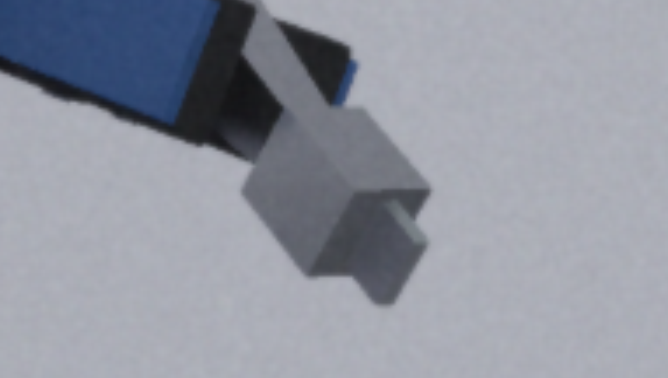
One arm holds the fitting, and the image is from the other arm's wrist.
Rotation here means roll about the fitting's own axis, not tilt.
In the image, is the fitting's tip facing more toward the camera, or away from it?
Toward

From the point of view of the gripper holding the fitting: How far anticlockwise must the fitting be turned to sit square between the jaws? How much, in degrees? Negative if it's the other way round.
+16

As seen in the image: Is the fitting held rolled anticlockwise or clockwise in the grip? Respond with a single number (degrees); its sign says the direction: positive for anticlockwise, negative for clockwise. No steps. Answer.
+16

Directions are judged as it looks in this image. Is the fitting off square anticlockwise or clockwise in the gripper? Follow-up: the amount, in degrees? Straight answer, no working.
Anticlockwise, 16°

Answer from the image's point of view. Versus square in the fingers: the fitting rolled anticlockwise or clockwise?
Anticlockwise
